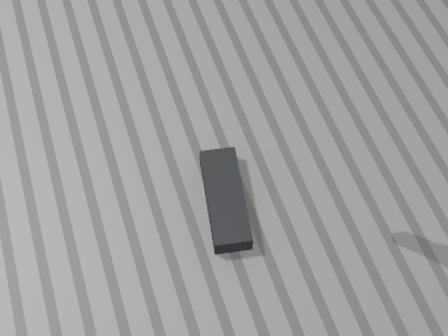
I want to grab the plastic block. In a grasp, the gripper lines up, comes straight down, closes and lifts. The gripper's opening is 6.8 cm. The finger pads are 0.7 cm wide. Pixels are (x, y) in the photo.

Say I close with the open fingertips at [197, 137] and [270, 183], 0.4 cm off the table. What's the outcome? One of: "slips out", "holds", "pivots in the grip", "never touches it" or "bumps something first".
slips out
